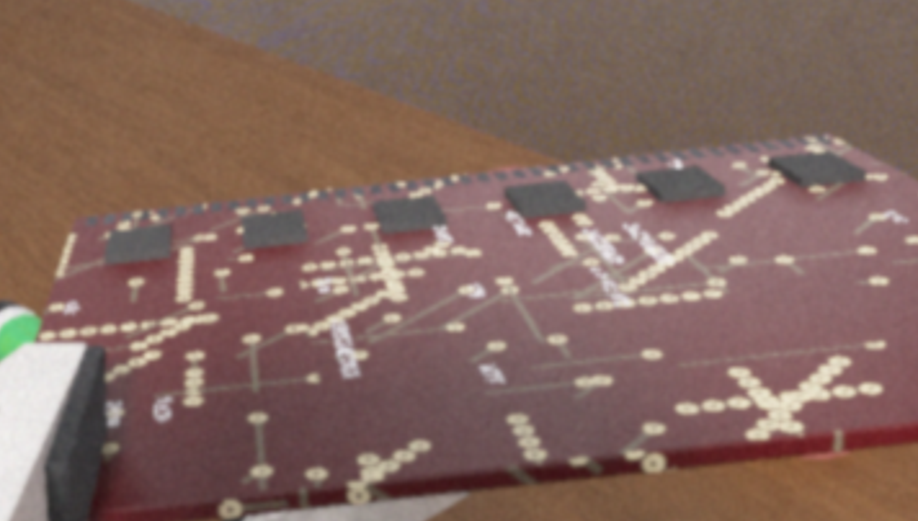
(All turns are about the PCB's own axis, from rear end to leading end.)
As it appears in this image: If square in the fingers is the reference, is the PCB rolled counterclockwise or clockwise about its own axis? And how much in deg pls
counterclockwise, 6°
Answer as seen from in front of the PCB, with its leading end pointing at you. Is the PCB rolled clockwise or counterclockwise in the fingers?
clockwise
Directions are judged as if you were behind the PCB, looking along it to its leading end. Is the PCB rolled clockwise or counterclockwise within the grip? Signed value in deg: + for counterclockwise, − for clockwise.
6
